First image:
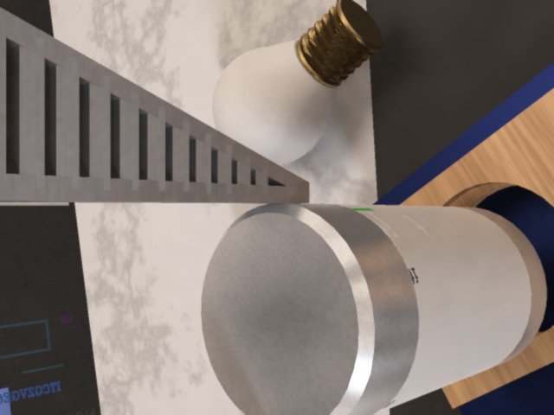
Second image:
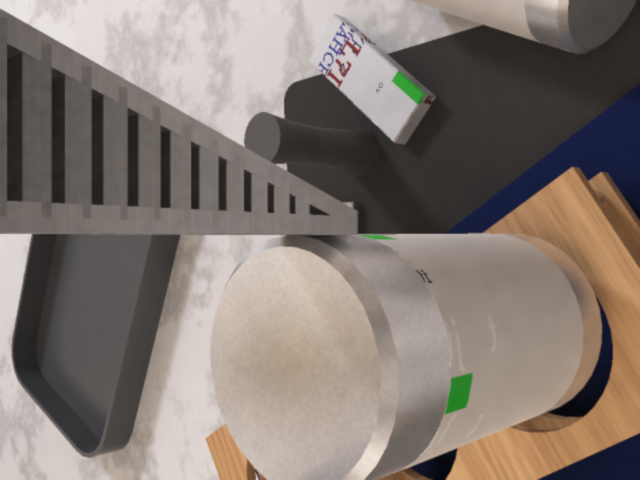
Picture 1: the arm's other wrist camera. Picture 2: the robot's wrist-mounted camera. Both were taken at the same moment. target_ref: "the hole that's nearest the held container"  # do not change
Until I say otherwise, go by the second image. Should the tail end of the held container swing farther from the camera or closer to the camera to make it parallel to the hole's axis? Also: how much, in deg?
0 deg
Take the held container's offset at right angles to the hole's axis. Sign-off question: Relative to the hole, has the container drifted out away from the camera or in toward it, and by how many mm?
In toward the camera, 5 mm
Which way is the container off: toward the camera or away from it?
Toward the camera, 5 mm.
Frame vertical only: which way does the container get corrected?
Toward the bottom
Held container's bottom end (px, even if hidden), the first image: (468, 286)
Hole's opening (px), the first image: (494, 262)
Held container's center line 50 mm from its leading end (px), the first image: (370, 303)
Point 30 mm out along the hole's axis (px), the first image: (445, 269)
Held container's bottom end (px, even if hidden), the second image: (516, 322)
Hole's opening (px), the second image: (524, 342)
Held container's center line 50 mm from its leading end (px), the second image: (402, 344)
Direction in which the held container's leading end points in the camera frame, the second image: [0.68, -0.01, 0.73]
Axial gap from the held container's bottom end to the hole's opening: 1.0 cm
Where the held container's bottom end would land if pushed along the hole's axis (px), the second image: (534, 319)
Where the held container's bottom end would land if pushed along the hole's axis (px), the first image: (484, 283)
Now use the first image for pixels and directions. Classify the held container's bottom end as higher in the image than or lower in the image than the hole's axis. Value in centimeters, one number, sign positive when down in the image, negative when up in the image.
0.6
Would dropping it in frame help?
No
